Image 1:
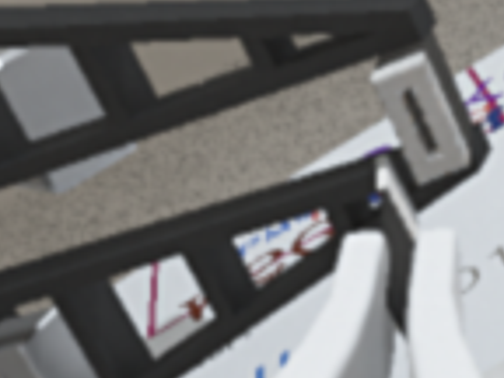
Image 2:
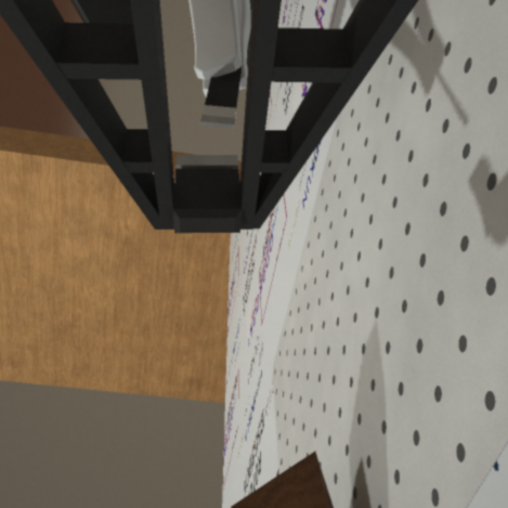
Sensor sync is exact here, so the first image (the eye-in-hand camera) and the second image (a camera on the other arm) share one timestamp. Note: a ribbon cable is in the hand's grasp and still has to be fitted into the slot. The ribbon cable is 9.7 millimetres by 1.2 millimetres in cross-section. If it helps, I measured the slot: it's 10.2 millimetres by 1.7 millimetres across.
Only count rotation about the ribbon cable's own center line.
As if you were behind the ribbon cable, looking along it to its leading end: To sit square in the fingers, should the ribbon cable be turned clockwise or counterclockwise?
clockwise

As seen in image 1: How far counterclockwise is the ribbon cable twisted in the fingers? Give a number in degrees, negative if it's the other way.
21

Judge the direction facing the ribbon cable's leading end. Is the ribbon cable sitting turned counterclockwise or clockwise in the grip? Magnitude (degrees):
clockwise, 21°
